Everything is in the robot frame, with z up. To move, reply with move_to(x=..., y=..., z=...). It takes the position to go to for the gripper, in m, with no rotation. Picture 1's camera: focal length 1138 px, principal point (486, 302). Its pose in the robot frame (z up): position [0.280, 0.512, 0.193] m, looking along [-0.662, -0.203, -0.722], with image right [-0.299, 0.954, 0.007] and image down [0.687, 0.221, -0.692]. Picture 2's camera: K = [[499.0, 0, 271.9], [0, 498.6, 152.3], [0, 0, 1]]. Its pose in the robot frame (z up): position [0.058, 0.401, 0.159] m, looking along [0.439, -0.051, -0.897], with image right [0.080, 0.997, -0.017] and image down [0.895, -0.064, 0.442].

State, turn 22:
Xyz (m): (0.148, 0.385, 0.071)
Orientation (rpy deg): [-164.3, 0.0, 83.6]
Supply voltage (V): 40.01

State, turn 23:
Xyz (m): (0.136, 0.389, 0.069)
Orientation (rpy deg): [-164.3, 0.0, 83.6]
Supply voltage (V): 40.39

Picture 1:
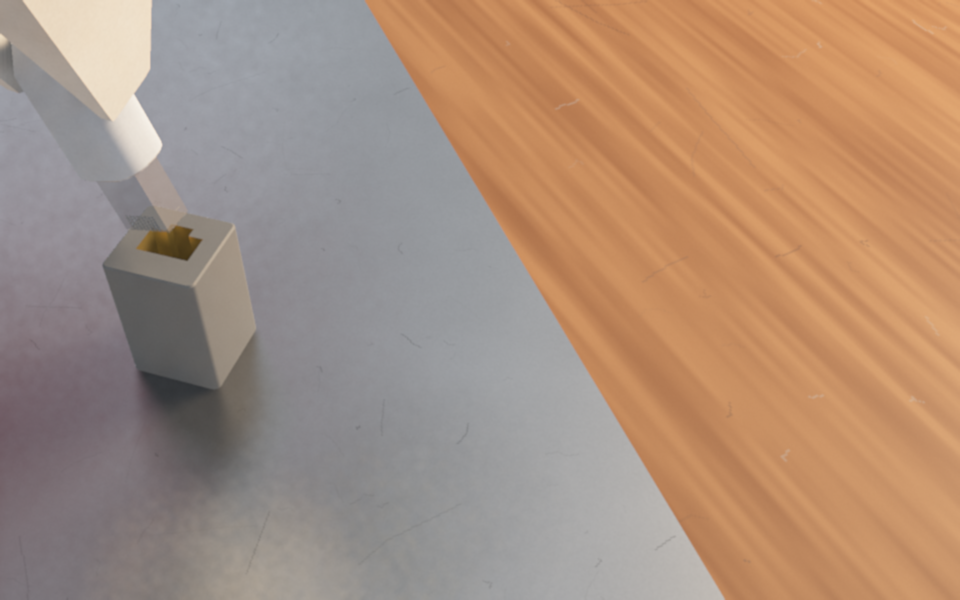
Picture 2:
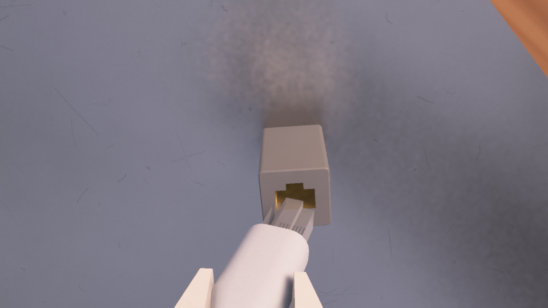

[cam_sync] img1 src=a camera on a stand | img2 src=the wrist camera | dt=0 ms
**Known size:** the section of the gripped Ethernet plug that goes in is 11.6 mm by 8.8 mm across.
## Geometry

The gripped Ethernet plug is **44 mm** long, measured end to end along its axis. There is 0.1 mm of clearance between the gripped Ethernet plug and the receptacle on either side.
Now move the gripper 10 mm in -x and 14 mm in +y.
move_to(x=0.126, y=0.403, z=0.069)

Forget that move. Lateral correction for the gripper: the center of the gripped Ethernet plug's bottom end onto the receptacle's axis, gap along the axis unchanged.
move_to(x=0.135, y=0.390, z=0.069)

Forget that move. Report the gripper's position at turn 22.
(0.148, 0.385, 0.071)
